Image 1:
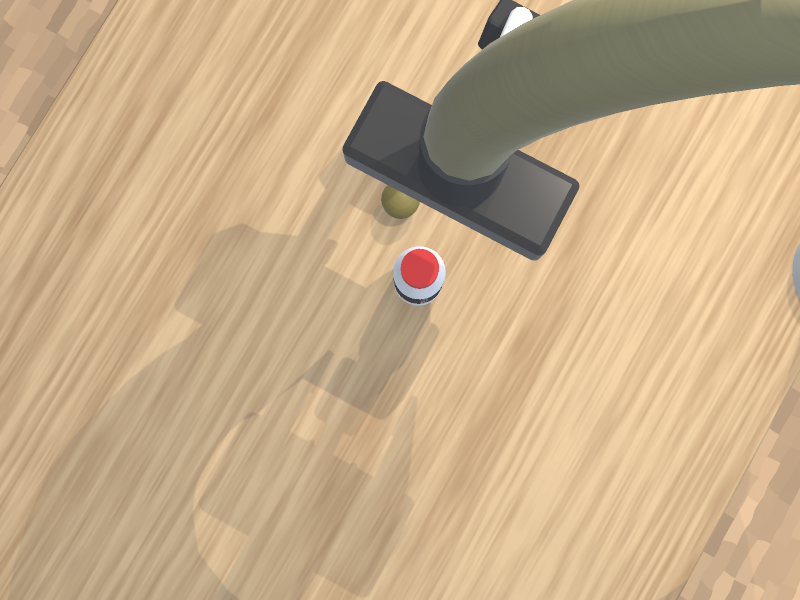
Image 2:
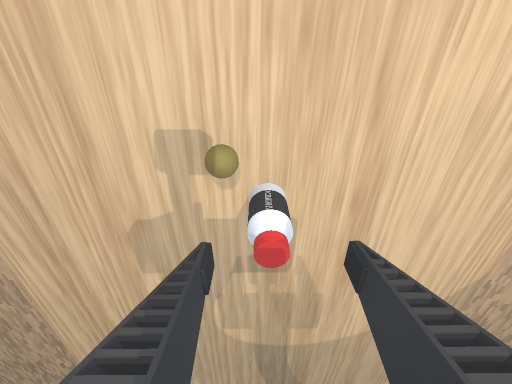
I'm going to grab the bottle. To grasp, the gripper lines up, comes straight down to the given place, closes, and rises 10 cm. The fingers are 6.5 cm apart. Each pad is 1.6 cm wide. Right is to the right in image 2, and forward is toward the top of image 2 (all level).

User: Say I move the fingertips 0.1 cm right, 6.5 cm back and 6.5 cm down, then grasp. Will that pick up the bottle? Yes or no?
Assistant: No

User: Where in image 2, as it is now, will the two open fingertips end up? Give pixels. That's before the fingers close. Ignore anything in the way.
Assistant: (233, 255) and (306, 254)

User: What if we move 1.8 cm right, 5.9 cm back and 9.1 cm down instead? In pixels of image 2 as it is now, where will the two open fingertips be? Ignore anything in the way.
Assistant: (253, 231) and (320, 230)

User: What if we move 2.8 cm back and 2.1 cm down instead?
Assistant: (222, 263) and (325, 262)

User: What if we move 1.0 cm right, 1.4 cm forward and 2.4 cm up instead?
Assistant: (225, 274) and (403, 272)

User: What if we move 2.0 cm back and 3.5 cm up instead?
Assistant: (202, 355) and (367, 354)
